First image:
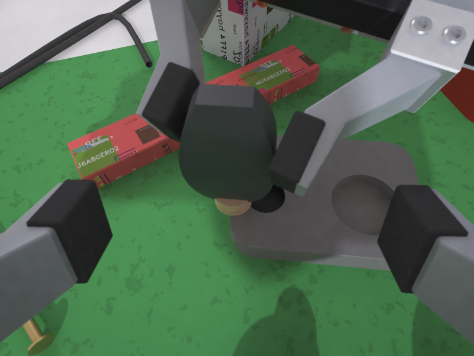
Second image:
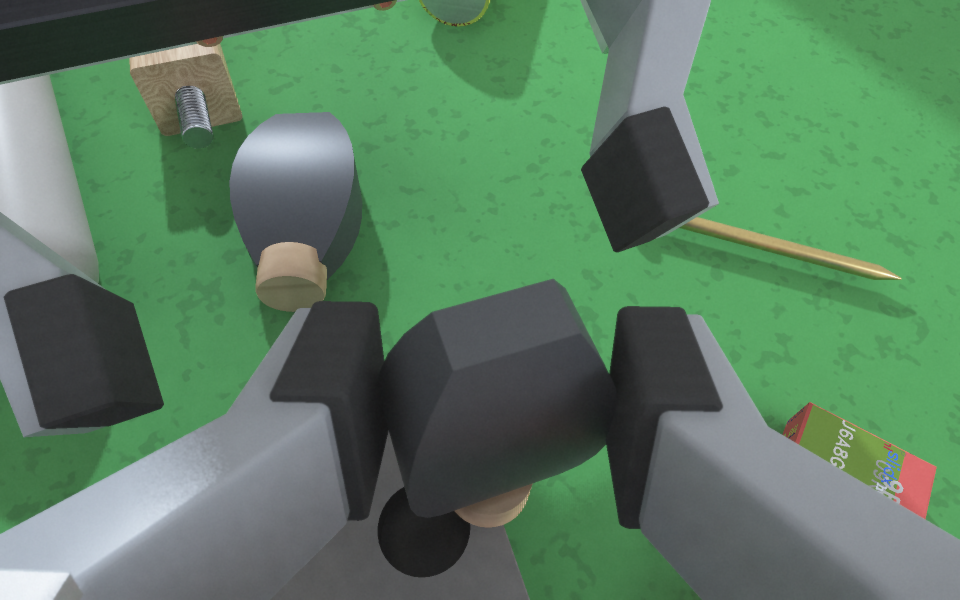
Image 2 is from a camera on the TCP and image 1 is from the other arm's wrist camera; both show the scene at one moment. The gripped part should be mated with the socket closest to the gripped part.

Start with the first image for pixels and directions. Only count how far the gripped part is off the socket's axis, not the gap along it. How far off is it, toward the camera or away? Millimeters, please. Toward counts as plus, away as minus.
+3 mm

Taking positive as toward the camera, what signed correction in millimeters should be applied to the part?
-3 mm

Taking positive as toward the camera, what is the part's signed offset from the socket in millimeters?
+3 mm

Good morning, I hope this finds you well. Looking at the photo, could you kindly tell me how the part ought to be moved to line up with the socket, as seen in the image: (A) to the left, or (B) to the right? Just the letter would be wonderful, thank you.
B
